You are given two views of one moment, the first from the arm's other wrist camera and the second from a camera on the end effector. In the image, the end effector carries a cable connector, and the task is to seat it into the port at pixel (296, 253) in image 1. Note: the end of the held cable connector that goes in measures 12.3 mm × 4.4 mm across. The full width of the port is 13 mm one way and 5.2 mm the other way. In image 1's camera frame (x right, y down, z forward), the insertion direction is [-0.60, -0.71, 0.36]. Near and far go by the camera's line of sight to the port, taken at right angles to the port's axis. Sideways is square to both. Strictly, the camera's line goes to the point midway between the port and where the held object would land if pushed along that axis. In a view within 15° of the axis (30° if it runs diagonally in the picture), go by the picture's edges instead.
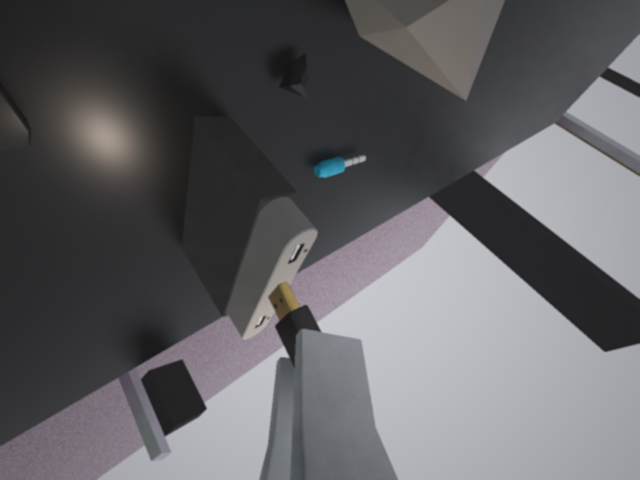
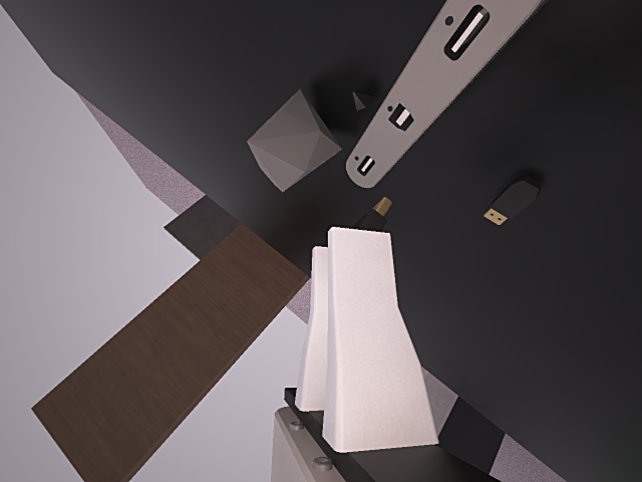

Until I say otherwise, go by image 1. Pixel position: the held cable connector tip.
[277, 289]
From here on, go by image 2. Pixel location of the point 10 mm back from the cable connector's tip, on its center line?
[371, 221]
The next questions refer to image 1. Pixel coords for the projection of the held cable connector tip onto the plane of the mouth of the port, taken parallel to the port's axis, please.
[262, 267]
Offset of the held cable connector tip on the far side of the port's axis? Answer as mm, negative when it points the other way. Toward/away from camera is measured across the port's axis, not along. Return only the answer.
-9.8
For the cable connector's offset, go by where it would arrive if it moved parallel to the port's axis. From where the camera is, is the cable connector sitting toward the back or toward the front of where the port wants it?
front
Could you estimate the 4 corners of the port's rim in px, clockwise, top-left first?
[296, 245], [305, 242], [295, 261], [286, 264]
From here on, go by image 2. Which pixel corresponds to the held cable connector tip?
[381, 206]
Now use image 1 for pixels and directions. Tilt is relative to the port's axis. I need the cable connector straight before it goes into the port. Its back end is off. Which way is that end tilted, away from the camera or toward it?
Away from the camera.
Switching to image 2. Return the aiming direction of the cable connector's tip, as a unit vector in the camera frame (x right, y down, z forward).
[0.52, -0.66, 0.54]
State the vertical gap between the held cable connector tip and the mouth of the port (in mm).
10.9
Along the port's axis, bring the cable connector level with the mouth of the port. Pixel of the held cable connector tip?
[394, 191]
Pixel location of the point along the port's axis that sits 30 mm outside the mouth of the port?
[324, 207]
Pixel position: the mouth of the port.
[365, 166]
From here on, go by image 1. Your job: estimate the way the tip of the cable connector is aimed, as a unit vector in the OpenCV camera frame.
[-0.48, -0.82, 0.31]
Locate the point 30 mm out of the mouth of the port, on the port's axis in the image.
[340, 309]
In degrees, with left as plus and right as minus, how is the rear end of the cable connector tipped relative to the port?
+9°
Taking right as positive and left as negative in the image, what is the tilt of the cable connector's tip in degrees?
9°
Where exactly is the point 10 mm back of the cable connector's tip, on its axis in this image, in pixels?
[289, 313]
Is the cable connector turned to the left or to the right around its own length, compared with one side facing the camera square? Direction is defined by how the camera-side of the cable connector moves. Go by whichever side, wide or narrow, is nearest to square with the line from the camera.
Right
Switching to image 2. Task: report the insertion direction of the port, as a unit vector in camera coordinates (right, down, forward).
[0.63, -0.67, 0.40]
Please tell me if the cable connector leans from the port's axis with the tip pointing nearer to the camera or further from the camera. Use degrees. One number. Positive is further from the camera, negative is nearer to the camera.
+9
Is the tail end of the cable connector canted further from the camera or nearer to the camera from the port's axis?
Nearer
